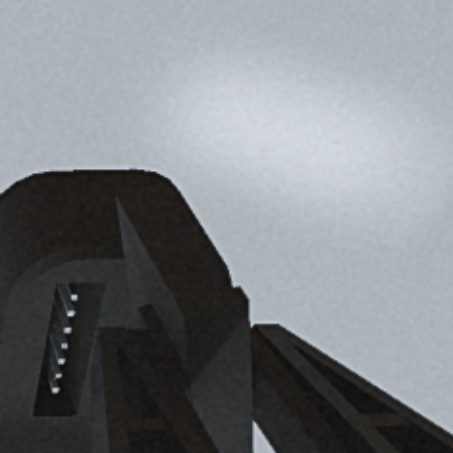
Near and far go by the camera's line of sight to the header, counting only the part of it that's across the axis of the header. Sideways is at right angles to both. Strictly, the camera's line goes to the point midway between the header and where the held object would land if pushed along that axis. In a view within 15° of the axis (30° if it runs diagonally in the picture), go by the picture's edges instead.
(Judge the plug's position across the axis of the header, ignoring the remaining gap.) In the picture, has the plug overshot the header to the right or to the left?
It has overshot to the right.
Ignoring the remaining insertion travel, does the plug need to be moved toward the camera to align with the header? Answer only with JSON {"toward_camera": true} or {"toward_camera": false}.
{"toward_camera": false}
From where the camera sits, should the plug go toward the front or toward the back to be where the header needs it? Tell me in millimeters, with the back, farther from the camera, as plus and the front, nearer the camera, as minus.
+9 mm
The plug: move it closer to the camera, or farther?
Farther
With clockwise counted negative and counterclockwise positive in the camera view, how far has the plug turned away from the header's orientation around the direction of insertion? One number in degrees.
+18°
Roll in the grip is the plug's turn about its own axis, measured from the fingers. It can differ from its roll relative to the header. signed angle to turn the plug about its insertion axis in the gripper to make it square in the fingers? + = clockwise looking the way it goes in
+18°
